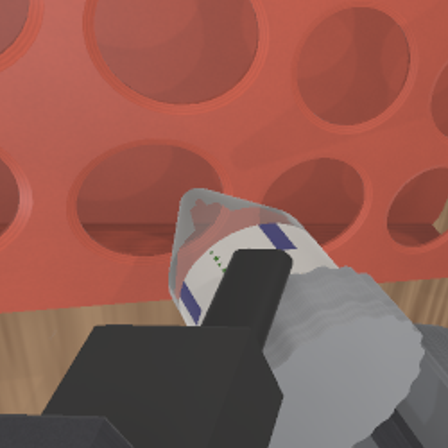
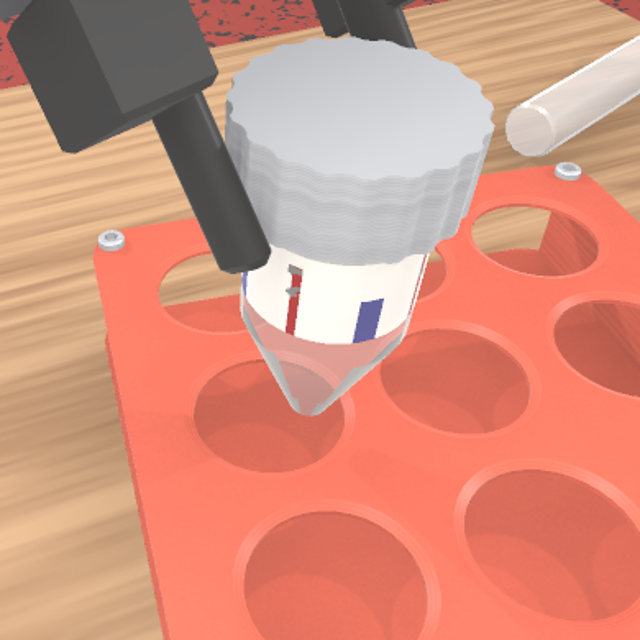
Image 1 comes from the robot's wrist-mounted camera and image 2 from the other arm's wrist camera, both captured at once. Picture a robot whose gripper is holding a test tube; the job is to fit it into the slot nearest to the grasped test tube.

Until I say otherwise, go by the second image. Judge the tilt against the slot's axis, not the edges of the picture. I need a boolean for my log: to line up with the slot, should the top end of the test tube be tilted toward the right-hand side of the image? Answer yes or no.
no
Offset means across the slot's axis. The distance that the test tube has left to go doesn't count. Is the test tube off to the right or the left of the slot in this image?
The right
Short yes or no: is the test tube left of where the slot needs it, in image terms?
No
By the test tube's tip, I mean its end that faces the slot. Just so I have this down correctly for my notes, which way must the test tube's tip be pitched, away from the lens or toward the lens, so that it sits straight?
Toward
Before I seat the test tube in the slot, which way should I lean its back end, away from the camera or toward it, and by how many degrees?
Away from the camera, by 3 degrees.
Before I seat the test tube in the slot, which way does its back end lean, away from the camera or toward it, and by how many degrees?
Toward the camera, by 3 degrees.
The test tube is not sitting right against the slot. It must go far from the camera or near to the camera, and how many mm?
Far from the camera, by 4 mm.
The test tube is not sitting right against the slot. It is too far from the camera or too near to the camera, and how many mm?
Too near to the camera, by 4 mm.
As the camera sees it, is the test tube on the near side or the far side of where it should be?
the near side
